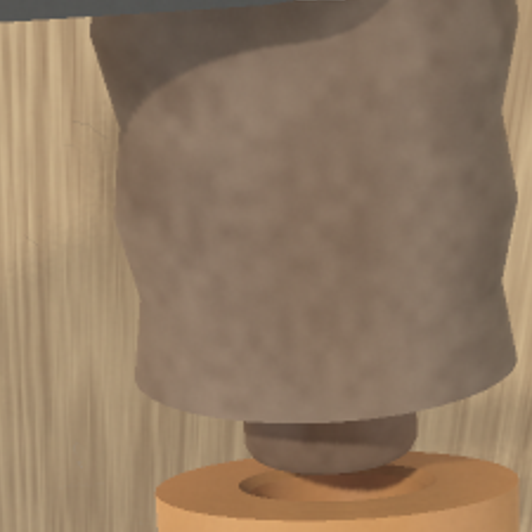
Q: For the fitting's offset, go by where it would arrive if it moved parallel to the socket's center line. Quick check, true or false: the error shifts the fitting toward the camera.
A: False
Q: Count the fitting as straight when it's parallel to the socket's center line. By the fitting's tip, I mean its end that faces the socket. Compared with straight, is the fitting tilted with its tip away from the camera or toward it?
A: It's tilted with its tip away from the camera.
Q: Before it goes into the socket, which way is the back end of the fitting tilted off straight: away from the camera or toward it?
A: The back end is tilted 10° toward the camera.
